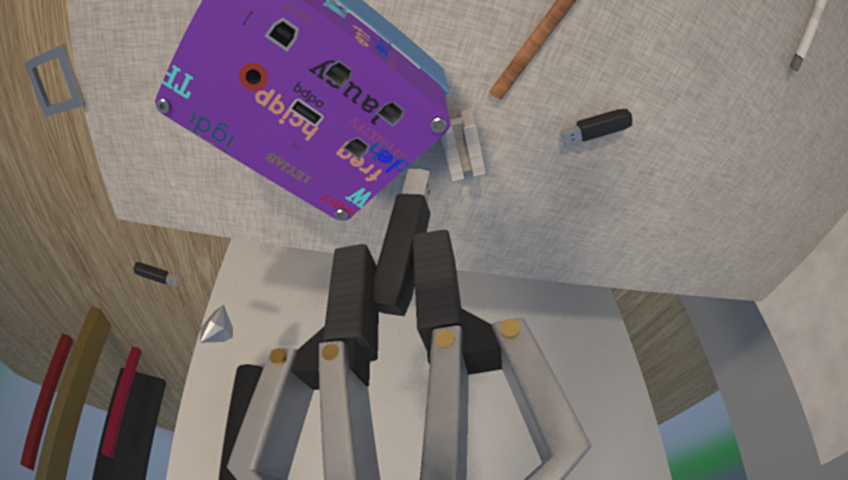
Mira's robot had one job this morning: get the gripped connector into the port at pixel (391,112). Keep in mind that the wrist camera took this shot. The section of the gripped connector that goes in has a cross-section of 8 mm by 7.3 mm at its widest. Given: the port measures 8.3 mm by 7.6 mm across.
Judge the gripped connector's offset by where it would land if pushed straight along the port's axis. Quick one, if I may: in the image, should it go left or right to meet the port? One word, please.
left
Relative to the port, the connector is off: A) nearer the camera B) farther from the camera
B
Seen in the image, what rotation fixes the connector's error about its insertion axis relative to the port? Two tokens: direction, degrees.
anticlockwise 34.4
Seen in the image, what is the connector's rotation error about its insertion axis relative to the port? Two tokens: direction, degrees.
clockwise 34.4
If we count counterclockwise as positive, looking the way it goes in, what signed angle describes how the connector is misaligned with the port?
-34.4°
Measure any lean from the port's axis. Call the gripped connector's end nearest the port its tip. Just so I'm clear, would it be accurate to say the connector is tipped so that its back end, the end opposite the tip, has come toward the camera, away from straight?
No
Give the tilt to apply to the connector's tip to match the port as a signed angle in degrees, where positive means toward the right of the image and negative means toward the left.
-13.7°
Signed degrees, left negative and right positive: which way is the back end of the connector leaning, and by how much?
-13.7°
